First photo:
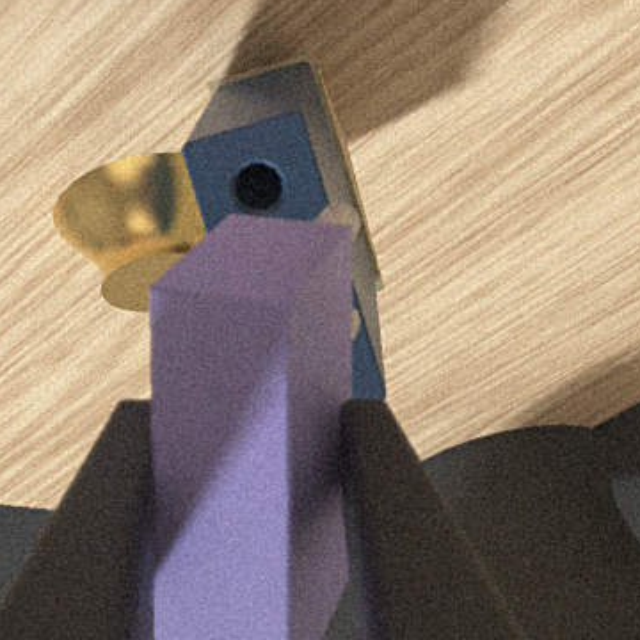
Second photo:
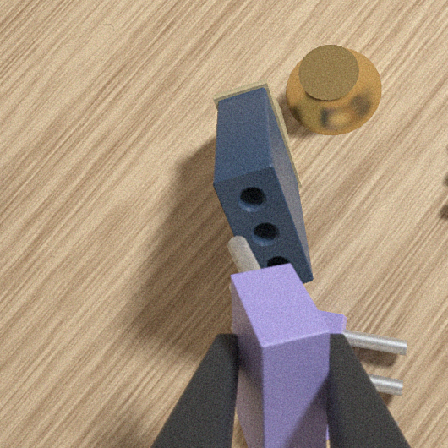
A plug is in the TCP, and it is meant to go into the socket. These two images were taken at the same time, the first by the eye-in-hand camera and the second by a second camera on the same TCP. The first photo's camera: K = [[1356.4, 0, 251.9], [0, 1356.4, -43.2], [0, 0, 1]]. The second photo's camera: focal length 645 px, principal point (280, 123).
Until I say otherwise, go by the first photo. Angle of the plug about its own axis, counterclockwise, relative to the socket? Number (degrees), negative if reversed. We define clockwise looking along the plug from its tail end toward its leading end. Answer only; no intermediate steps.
-17.2

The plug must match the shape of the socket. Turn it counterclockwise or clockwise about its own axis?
Counterclockwise
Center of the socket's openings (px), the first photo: (284, 273)
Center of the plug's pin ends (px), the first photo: (340, 320)
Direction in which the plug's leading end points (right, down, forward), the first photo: [0.31, -0.11, 0.94]
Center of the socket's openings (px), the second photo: (265, 234)

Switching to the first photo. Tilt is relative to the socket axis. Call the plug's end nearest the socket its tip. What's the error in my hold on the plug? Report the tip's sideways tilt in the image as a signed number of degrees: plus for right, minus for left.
14.3°
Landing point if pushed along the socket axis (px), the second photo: (238, 236)
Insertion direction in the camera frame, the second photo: [-0.06, -0.43, 0.90]

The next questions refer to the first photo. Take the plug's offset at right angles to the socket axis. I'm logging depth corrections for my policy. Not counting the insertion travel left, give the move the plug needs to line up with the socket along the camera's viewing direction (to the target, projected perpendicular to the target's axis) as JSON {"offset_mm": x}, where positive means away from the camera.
{"offset_mm": 0.9}

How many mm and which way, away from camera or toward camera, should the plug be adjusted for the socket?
0.9 mm away from the camera.
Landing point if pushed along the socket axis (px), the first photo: (340, 271)
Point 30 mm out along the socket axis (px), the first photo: (273, 348)
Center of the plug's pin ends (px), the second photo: (238, 286)
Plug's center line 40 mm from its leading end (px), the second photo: (290, 405)

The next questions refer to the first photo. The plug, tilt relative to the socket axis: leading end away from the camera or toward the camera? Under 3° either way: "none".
Toward
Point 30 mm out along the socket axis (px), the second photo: (270, 309)
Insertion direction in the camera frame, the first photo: [0.06, -0.05, 1.00]
